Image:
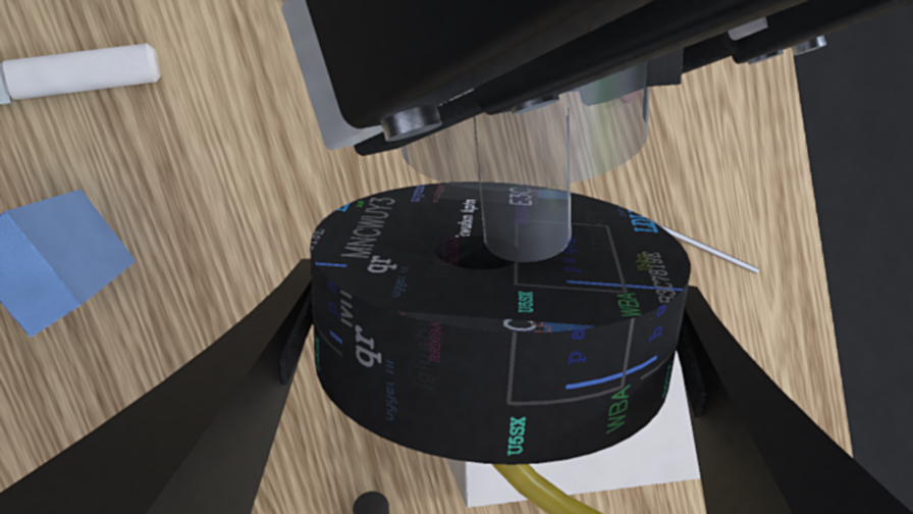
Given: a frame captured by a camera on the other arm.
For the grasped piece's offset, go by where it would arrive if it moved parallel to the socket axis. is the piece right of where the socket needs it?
yes
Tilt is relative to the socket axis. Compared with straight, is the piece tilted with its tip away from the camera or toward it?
It's tilted with its tip away from the camera.
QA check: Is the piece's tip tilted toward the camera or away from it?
The tip is tilted 9° away from the camera.
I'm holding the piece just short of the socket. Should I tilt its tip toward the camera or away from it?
Toward the camera.
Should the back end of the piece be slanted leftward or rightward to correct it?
It should be slanted rightward.
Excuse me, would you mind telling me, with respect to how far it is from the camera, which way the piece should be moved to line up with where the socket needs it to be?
Farther from the camera
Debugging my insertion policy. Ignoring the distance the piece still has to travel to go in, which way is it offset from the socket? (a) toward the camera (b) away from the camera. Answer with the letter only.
a
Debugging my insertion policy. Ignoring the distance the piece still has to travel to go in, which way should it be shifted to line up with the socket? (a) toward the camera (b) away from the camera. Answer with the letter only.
b
